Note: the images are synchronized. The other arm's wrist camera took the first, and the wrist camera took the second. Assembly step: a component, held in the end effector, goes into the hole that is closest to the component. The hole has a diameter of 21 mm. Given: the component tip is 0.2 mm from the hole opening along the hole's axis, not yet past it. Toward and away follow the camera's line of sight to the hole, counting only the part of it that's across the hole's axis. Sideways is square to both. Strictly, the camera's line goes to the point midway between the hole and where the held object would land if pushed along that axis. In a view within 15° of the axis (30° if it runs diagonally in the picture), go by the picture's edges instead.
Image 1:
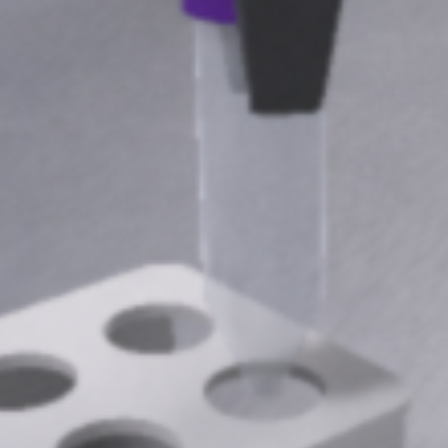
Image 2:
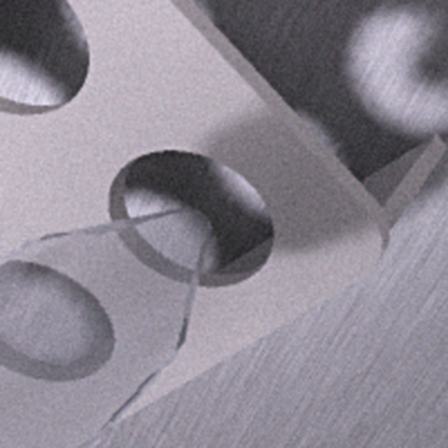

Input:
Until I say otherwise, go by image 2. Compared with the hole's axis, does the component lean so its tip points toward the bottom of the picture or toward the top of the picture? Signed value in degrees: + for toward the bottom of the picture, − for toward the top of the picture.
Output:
0
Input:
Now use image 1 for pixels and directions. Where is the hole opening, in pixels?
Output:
[264, 389]
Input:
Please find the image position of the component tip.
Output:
[264, 389]
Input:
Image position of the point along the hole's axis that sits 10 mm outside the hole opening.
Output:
[264, 337]
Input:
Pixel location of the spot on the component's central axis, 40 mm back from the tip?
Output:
[262, 168]
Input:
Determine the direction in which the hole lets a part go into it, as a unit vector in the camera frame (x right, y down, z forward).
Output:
[0.06, 0.87, 0.48]
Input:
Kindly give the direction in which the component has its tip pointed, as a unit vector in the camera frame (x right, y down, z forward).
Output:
[0.06, 0.88, 0.48]
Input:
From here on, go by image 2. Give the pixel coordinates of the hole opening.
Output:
[192, 221]
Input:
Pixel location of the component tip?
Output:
[191, 223]
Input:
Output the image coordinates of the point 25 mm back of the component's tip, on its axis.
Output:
[42, 354]
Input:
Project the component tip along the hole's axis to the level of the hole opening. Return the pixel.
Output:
[192, 222]
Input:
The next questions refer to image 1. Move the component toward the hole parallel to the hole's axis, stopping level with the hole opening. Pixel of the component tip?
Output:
[264, 390]
